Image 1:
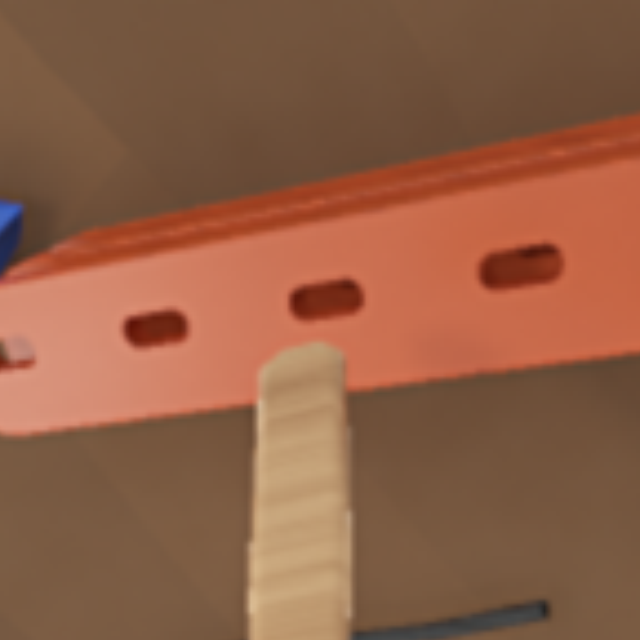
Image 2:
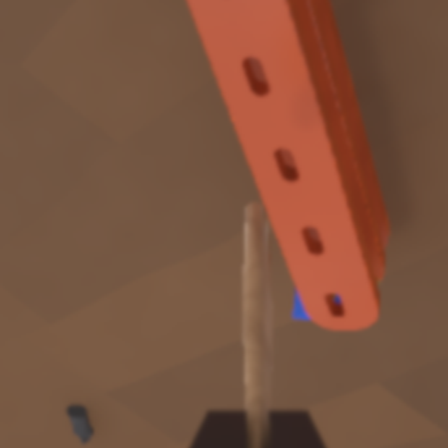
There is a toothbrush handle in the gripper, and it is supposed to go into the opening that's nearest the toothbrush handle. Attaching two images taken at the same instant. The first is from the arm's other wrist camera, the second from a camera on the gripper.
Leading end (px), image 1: [303, 354]
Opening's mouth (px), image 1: [325, 300]
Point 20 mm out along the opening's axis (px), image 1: [275, 338]
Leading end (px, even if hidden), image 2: [257, 217]
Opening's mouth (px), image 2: [286, 165]
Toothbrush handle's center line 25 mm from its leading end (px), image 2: [257, 259]
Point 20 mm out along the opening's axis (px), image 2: [274, 213]
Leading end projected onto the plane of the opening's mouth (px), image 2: [278, 140]
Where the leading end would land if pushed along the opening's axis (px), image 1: [380, 291]
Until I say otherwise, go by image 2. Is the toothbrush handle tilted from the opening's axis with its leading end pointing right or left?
Left
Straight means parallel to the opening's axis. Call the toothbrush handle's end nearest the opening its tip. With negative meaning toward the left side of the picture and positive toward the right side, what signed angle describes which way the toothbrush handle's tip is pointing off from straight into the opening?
-6°
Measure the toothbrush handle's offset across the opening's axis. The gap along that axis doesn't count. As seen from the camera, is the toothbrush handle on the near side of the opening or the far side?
near
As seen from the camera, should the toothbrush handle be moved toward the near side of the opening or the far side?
far
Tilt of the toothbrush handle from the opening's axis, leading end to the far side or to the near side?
Far side
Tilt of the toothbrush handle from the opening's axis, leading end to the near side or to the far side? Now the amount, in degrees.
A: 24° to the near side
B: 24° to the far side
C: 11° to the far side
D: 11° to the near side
B
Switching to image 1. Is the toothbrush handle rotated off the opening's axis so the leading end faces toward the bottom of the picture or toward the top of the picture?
Up
